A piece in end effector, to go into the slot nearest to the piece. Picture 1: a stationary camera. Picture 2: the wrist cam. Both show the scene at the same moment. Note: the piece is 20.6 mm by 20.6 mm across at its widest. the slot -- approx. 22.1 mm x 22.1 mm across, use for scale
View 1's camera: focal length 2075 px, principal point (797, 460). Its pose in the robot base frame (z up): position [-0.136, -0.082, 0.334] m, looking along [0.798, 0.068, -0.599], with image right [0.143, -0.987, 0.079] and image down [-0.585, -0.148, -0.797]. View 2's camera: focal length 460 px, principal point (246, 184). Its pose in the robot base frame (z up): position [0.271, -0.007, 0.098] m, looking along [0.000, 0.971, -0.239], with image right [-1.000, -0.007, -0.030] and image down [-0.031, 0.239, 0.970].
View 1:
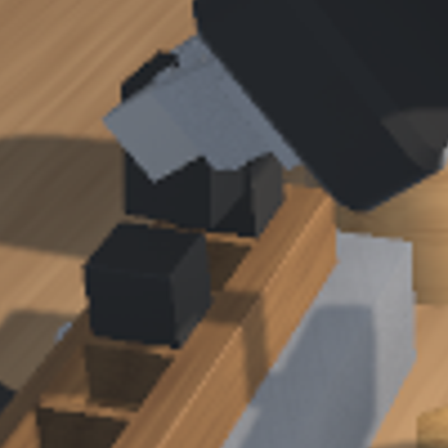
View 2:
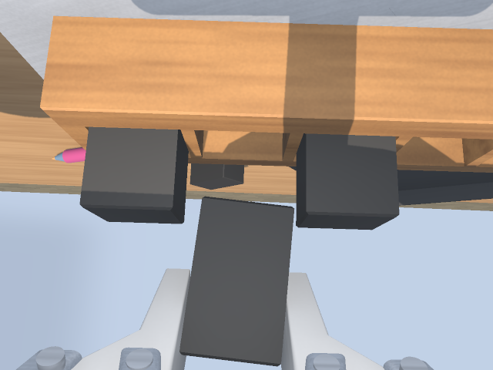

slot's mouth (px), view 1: (193, 262)
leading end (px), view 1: (184, 205)
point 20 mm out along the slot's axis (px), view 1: (185, 189)
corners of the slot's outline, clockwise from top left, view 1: (167, 232), (253, 245), (221, 292), (131, 279)
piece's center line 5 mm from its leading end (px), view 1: (184, 186)
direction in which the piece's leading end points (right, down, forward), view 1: [-0.15, 0.83, 0.53]
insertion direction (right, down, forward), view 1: [-0.08, 0.80, 0.60]
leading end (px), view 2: (247, 211)
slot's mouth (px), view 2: (242, 146)
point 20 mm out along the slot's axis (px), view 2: (239, 225)
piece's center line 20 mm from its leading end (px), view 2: (237, 295)
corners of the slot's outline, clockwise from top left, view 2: (194, 130), (290, 133), (282, 160), (202, 158)
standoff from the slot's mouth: 16.6 mm
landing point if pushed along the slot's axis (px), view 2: (249, 146)
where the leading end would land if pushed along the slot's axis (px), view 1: (191, 265)

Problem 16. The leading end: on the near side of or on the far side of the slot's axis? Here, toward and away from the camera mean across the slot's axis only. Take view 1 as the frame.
near side

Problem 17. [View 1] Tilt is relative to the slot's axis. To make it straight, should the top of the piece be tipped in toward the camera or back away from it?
It should be tipped 3 degrees in toward the camera.

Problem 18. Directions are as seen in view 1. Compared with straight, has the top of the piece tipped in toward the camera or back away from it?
It has tipped 3 degrees back away from the camera.

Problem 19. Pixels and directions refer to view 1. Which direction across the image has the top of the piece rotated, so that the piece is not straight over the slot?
Right

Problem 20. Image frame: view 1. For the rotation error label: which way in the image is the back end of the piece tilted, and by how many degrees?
Right, 5°

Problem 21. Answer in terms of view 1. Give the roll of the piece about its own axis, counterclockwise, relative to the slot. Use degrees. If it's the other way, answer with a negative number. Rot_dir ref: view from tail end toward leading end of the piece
-1
